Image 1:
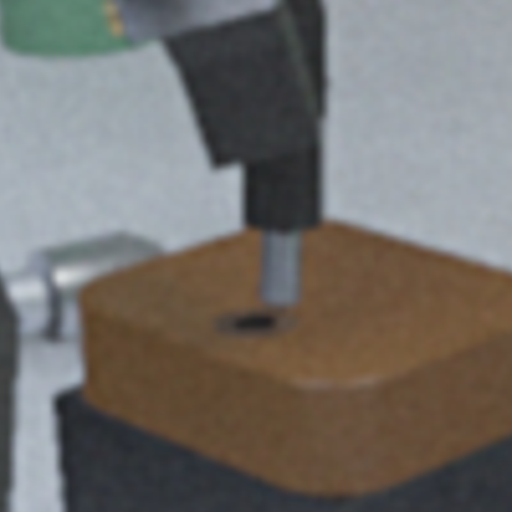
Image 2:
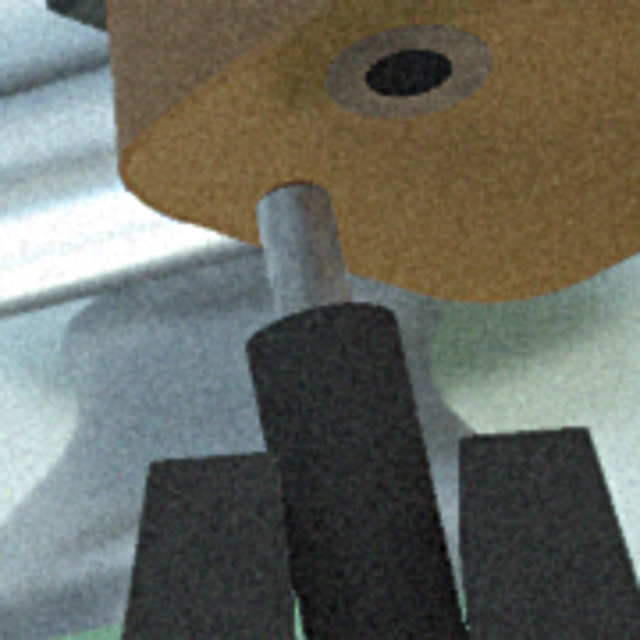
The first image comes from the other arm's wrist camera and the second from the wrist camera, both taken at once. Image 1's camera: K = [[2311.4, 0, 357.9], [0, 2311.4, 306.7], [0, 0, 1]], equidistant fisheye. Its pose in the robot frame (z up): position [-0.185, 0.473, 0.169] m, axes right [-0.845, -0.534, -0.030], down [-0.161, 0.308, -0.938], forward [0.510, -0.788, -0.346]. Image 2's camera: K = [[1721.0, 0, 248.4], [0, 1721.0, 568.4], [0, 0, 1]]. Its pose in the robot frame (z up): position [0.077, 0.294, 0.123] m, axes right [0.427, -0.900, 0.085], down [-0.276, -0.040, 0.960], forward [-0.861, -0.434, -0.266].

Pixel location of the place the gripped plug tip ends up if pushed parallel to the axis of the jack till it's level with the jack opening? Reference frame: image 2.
[283, 119]
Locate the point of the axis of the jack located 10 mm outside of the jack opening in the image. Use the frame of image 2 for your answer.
[424, 201]
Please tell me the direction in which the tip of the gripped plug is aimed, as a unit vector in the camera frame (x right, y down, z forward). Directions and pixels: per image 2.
[-0.19, -0.96, 0.22]
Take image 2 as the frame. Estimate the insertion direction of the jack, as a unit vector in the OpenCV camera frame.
[-0.09, -0.96, 0.27]
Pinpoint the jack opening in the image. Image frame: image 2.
[408, 73]
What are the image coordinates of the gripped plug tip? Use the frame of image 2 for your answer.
[290, 192]
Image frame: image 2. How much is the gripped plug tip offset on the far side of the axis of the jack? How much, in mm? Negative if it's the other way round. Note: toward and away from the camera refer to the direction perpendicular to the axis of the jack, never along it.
+4.0
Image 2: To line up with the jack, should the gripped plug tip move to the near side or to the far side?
Near side
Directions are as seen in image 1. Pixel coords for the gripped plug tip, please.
[280, 305]
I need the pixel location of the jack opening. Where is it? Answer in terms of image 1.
[255, 323]
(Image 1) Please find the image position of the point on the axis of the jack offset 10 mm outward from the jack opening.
[252, 253]
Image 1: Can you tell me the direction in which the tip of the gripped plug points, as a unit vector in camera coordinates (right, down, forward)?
[-0.03, 0.97, 0.25]
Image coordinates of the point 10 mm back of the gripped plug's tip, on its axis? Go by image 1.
[281, 231]
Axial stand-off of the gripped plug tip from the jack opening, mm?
5.9 mm
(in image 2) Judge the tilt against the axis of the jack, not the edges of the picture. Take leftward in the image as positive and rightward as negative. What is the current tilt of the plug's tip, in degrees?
6°
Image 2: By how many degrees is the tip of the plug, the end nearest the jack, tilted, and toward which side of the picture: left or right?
6° to the left
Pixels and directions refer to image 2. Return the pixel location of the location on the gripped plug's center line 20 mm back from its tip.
[346, 454]
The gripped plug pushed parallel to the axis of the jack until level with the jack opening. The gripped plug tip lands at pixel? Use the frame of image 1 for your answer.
[282, 347]
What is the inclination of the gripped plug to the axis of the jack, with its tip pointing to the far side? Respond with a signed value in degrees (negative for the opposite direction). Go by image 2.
-3
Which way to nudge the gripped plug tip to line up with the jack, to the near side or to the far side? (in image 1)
Far side
